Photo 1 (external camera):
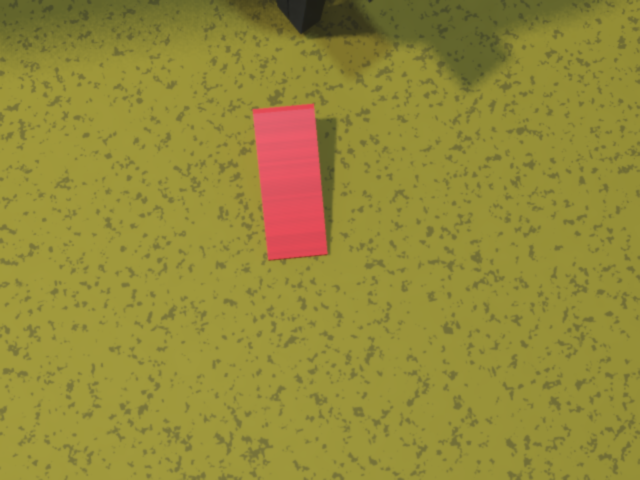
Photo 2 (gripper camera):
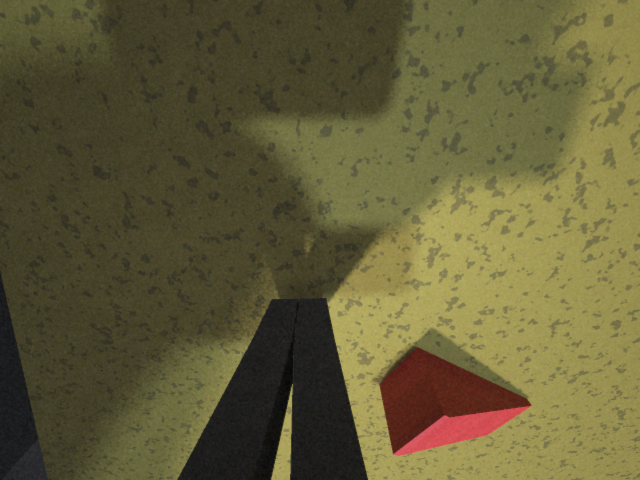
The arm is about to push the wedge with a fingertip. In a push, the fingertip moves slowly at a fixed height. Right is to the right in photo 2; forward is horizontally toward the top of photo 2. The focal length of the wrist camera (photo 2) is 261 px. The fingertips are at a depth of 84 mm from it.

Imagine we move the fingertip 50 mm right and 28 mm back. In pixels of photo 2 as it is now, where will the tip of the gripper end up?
(439, 373)

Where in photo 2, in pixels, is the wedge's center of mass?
(448, 406)

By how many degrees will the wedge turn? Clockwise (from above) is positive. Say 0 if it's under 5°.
24
